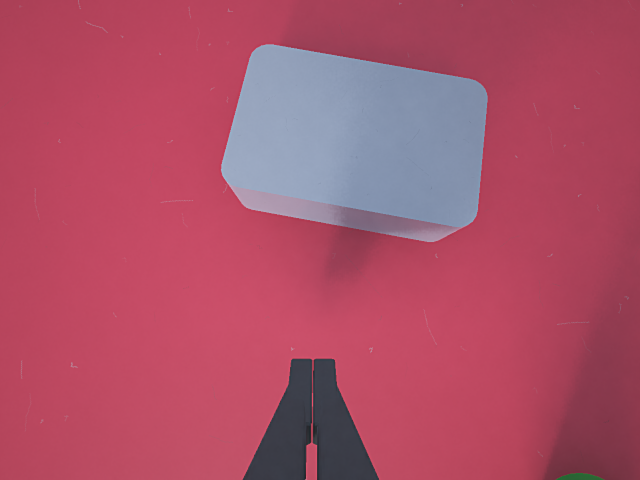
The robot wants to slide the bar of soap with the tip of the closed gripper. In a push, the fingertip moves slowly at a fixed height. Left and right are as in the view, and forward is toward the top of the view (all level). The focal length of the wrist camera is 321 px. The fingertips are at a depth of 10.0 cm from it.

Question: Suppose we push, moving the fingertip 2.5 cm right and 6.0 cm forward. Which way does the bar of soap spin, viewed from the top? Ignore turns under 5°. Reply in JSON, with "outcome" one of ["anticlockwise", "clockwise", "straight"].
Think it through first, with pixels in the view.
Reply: The push goes from [312, 367] to [384, 185].
In the view, it goes mostly up.
The center of mass is at [354, 148]. Projected to the push's height, it's at [356, 138].
The push's line passes right of the center of mass.
Pushing up, right of the center of mass, turns it counterclockwise.
Answer: {"outcome": "anticlockwise"}
